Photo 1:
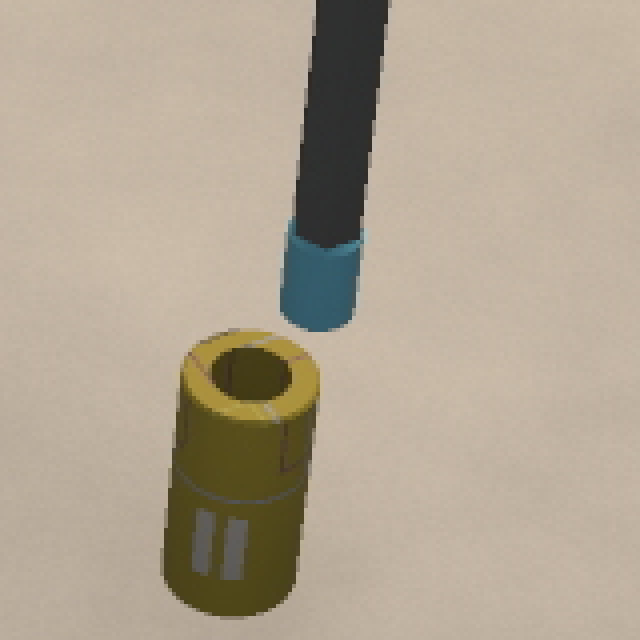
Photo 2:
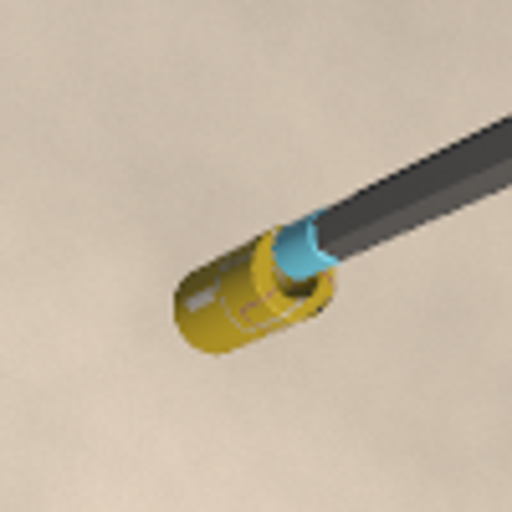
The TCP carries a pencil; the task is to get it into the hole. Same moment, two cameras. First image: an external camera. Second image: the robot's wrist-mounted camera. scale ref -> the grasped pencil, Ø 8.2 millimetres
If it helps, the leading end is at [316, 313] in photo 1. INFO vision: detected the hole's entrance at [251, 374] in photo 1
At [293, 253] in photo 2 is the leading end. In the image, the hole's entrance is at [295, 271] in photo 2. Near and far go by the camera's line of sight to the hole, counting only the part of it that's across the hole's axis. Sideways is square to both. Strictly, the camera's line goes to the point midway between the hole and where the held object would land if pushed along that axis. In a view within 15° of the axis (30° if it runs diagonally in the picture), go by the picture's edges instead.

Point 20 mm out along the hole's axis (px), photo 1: [266, 237]
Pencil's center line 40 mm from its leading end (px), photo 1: [350, 23]
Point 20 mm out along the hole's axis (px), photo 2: [362, 240]
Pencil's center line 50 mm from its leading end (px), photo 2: [492, 159]
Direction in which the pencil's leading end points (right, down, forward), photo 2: [-0.47, 0.03, 0.88]
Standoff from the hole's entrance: 10.3 mm
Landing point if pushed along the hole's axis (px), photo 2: [261, 269]
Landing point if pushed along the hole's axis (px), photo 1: [307, 382]
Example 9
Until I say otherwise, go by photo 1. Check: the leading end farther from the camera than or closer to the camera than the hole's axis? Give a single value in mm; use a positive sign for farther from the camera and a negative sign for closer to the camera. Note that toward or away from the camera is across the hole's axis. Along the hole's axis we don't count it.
-0.3
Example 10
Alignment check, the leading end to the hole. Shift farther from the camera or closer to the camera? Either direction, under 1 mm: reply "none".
none
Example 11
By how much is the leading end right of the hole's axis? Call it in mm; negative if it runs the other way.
6.2
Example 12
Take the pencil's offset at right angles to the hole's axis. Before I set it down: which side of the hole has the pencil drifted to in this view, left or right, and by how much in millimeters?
Right, 6.2 millimeters
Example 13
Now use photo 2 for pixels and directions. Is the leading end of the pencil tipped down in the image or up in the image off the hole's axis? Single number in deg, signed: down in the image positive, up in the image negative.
-1
